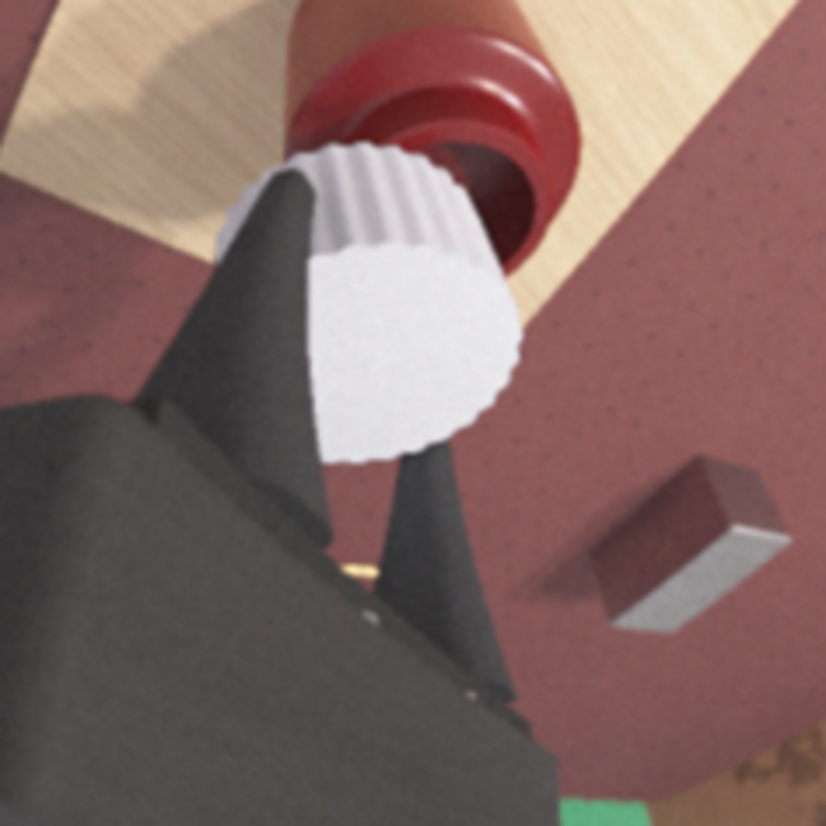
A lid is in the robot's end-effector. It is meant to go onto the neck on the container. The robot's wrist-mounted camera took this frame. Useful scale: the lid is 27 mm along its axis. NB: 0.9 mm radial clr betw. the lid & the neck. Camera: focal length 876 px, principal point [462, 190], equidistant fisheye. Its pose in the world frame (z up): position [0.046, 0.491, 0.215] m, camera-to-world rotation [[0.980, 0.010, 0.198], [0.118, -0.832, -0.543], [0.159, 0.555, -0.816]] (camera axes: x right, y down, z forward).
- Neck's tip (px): [448, 218]
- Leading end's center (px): [348, 259]
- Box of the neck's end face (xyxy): [343, 127, 551, 298]
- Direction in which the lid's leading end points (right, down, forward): [-0.24, -0.56, 0.79]
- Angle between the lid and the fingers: 15°
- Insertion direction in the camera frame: [-0.16, -0.56, 0.82]
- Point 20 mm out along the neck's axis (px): [465, 284]
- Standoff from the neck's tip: 11 mm
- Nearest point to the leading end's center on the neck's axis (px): [457, 252]
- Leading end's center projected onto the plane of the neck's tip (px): [345, 224]
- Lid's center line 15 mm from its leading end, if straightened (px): [353, 314]

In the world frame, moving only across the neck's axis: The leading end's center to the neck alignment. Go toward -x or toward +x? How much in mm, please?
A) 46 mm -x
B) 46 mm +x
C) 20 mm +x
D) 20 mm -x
C

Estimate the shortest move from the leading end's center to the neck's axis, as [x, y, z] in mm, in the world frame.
[20.0, 1.6, 0.0]

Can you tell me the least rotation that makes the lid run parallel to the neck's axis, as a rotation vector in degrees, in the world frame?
[0, -5, 0]

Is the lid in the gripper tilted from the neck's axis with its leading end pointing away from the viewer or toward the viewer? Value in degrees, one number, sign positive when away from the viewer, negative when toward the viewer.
-1

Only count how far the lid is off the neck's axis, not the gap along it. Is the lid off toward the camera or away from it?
toward

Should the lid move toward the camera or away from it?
away

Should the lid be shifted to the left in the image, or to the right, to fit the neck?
It should be shifted to the right.

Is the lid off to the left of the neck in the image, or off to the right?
It's off to the left.

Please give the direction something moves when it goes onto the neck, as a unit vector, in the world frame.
[0.00, 0.00, -1.00]

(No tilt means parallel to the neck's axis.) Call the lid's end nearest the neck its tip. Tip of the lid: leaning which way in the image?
Left

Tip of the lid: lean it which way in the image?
Right
